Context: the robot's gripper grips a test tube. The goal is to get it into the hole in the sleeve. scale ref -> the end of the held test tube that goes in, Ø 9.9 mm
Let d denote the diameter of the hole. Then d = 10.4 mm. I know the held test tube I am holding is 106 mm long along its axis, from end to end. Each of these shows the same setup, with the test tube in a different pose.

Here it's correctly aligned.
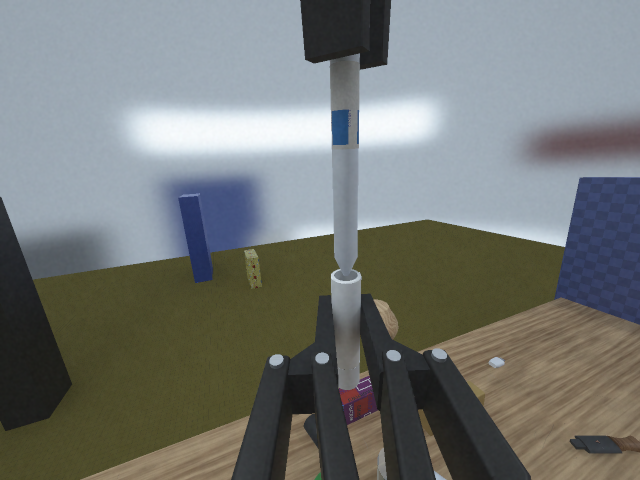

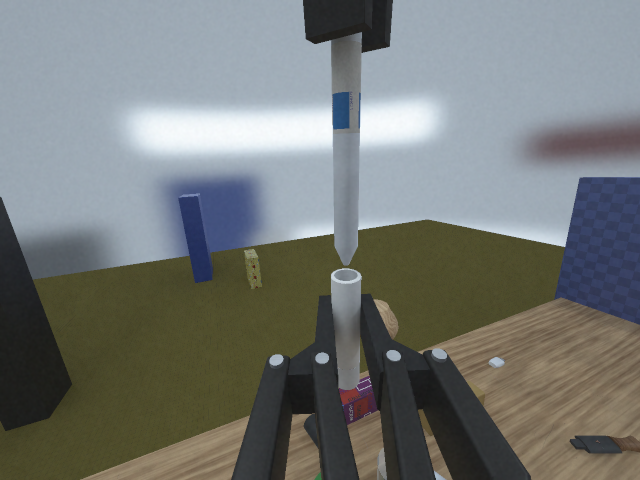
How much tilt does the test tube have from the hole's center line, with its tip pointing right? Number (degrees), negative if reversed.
0
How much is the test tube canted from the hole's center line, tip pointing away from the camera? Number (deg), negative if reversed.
0
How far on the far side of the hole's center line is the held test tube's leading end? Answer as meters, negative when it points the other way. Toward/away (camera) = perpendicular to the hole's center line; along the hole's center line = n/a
-0.0001
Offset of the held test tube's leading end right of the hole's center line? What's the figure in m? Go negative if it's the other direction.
0.0001
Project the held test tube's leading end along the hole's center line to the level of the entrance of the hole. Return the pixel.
(346, 275)
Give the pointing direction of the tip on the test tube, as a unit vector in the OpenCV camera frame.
[0.04, 0.93, 0.36]

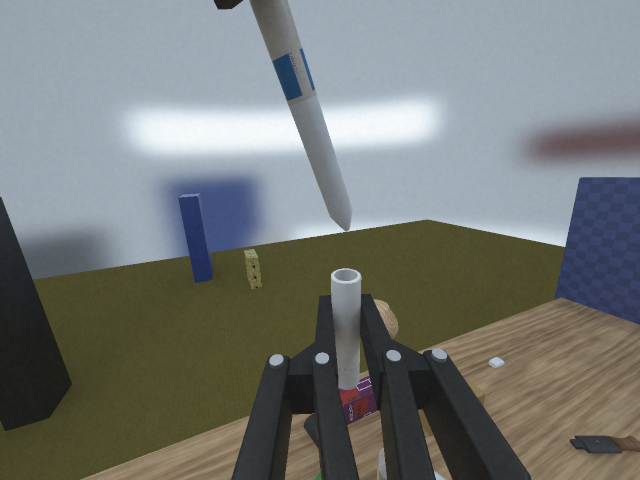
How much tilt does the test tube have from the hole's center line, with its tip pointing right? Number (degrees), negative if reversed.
16
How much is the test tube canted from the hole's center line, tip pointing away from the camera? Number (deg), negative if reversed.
14
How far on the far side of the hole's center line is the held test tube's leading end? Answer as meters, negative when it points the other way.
0.0052
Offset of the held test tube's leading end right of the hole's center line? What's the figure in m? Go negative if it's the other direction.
0.0006
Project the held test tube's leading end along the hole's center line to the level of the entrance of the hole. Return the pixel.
(347, 269)
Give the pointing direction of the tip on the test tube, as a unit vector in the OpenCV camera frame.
[0.33, 0.78, 0.52]

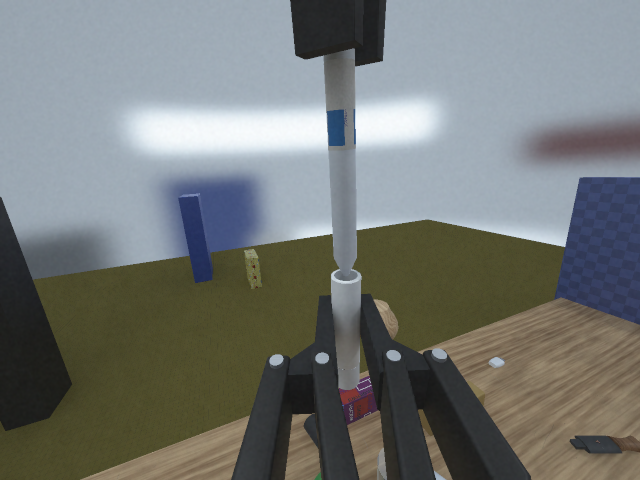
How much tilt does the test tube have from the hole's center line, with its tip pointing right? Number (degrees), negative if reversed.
1
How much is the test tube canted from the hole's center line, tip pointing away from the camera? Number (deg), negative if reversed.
3
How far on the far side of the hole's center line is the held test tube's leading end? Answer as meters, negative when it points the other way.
-0.0001
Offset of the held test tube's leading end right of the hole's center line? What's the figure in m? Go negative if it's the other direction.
0.0000
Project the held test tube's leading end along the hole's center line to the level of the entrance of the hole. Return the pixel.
(345, 275)
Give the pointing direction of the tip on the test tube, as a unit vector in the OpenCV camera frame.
[0.07, 0.92, 0.40]

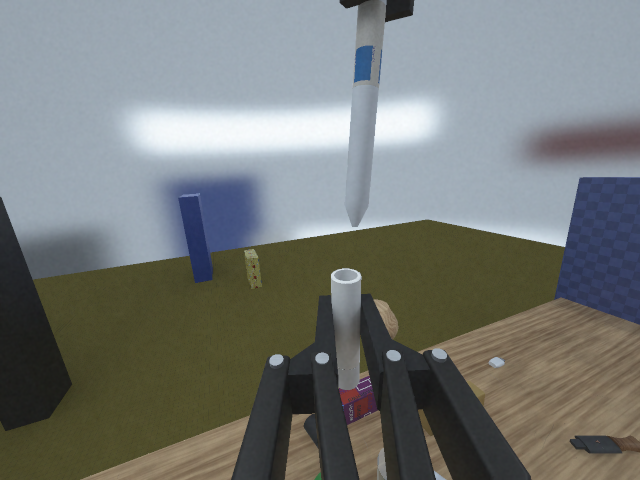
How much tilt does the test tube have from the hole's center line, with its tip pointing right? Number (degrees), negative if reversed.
-4
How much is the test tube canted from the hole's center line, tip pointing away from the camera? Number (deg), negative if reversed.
-9
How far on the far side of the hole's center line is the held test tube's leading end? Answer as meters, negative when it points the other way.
0.0029
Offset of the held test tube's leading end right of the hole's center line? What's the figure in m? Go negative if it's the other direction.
0.0038
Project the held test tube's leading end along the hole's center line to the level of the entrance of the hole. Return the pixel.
(354, 272)
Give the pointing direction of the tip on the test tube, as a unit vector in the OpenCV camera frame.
[-0.05, 0.98, 0.21]

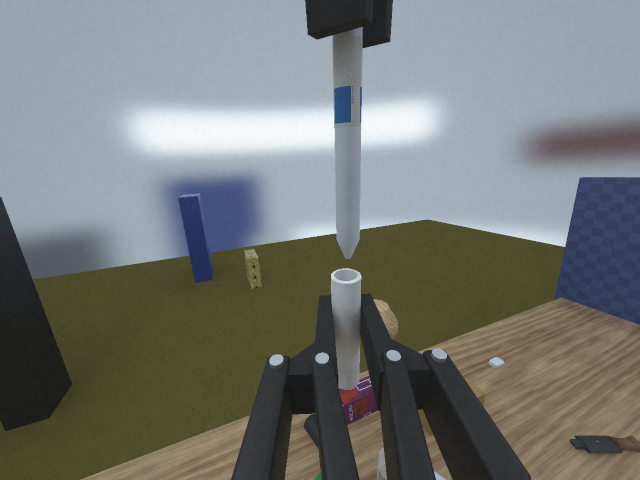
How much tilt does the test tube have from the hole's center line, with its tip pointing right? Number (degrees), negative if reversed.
0
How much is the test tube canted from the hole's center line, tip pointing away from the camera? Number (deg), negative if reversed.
0
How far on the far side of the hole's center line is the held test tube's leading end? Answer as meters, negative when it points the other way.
0.0024
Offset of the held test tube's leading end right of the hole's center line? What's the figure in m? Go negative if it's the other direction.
0.0010
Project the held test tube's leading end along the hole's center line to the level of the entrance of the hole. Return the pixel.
(348, 272)
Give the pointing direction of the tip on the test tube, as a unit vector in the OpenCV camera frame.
[0.04, 0.93, 0.35]

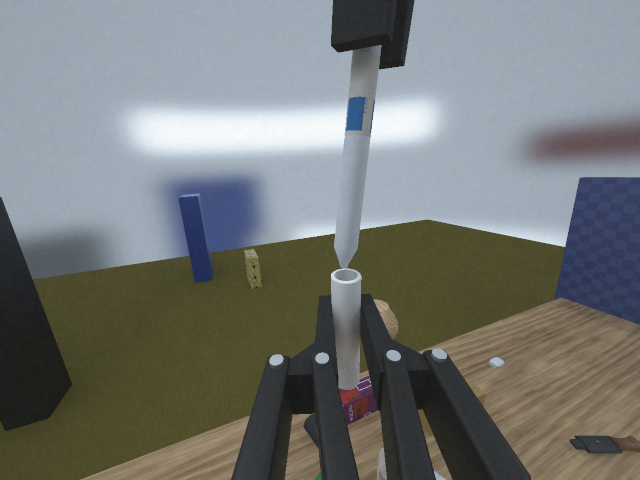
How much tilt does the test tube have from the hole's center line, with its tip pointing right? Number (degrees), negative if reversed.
-6
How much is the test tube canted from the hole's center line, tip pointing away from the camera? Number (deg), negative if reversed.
-8
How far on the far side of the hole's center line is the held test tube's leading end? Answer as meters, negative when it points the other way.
-0.0021
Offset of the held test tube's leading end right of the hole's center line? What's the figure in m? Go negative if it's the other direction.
-0.0010
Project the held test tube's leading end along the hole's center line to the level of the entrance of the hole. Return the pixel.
(343, 277)
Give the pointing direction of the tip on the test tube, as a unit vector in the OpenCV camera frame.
[-0.08, 0.97, 0.23]

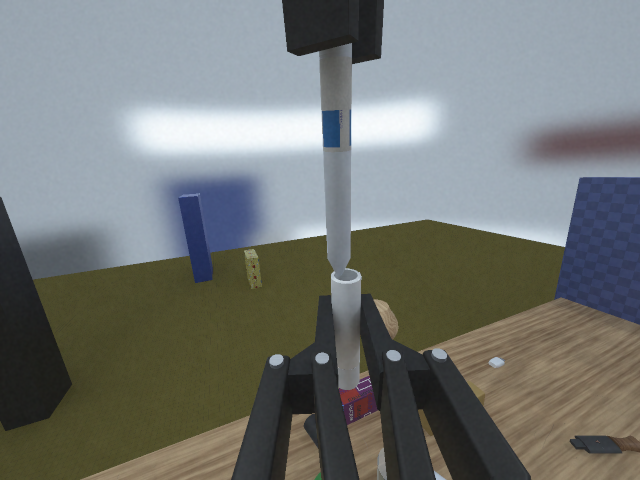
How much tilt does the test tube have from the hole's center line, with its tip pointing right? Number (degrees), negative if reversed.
0
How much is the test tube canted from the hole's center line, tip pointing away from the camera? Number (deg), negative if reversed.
6
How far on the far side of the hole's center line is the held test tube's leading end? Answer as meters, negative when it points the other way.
0.0000
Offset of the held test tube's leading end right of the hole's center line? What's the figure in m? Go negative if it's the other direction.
-0.0029
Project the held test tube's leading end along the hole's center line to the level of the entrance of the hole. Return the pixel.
(339, 275)
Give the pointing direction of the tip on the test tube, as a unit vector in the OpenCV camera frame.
[0.05, 0.89, 0.45]
